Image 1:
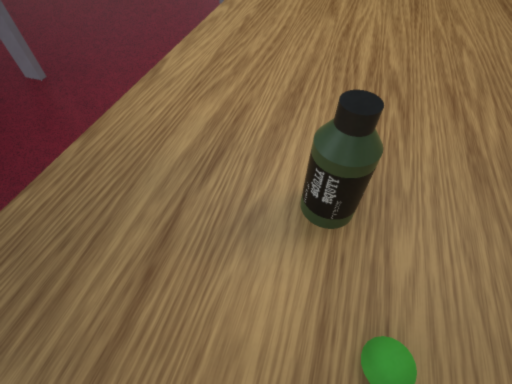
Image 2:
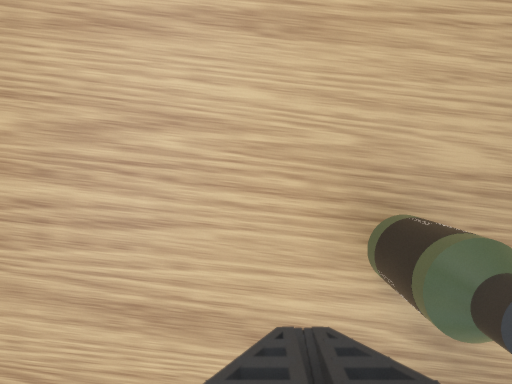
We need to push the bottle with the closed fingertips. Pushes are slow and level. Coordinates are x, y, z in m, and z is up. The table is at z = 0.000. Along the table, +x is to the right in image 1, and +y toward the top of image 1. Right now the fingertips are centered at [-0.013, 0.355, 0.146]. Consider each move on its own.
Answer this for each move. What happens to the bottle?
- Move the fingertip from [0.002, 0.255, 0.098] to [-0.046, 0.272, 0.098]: It starts to tip over.
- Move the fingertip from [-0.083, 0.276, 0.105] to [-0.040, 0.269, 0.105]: It starts to tip over.
